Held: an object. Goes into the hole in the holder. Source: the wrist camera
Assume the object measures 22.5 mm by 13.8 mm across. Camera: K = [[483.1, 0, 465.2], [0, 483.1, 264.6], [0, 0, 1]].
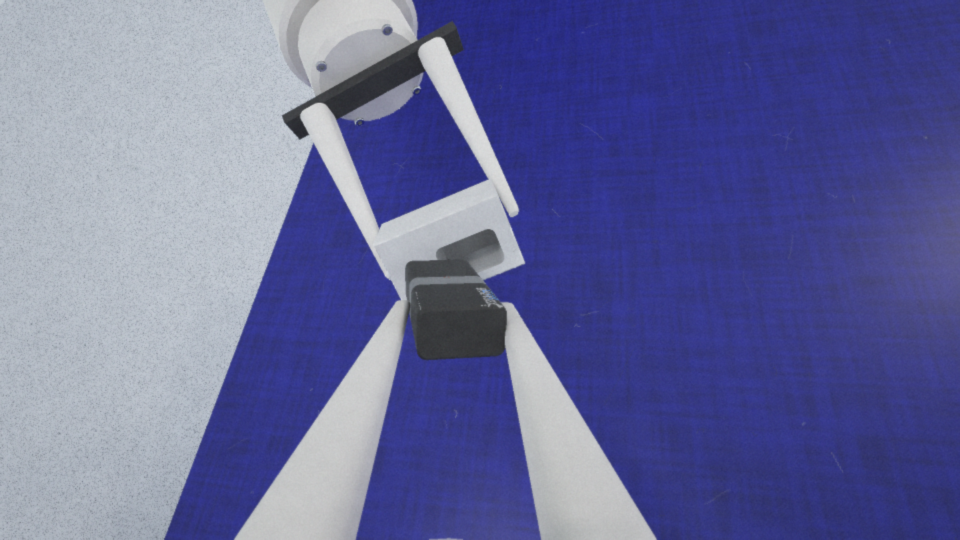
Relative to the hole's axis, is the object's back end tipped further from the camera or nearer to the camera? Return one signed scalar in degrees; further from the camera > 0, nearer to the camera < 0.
-7.3

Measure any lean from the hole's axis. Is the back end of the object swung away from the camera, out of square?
No

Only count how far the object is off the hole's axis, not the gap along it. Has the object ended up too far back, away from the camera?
Yes

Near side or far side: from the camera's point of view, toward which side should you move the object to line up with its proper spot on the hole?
Near side

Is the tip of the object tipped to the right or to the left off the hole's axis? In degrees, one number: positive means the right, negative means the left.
-8.0

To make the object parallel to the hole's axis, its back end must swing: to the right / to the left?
Left

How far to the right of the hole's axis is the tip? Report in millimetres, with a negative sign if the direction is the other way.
-12.1

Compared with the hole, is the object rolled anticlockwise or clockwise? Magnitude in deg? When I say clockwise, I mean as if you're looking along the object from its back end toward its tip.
24.3° clockwise

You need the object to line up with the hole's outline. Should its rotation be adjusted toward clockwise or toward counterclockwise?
It should be adjusted toward counterclockwise.

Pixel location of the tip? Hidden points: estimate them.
[437, 278]

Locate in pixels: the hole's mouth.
[470, 256]

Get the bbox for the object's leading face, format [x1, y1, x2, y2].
[407, 261, 467, 296]

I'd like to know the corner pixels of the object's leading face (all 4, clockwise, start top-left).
[407, 262], [467, 261], [466, 294], [407, 296]

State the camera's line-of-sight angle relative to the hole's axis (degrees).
20.3

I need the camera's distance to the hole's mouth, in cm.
17.5 cm

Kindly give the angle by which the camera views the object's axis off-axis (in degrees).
16.4

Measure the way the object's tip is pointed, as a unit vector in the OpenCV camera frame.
[-0.17, -0.23, 0.96]

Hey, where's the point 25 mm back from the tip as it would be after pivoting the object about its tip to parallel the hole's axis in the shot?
[436, 310]

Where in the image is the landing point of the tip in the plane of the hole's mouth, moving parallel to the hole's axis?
[437, 269]

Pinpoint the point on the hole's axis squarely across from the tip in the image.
[471, 264]
